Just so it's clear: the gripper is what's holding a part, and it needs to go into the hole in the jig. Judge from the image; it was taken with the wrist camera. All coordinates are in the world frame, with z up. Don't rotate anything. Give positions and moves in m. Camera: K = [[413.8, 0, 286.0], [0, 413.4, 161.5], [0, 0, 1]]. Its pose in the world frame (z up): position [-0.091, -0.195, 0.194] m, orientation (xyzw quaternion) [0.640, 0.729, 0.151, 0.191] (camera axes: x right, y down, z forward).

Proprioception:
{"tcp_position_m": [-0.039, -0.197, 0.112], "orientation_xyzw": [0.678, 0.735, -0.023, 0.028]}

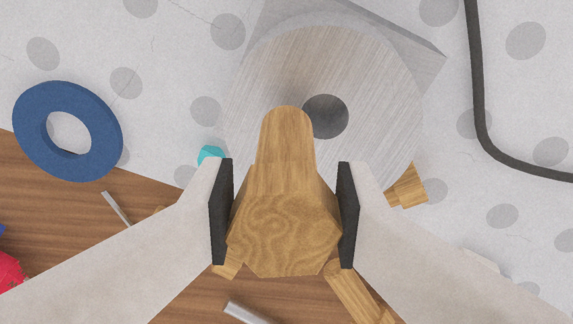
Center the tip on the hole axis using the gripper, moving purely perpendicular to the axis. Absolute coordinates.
[-0.040, -0.185, 0.112]
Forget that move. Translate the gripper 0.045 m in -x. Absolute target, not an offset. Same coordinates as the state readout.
[-0.084, -0.197, 0.112]
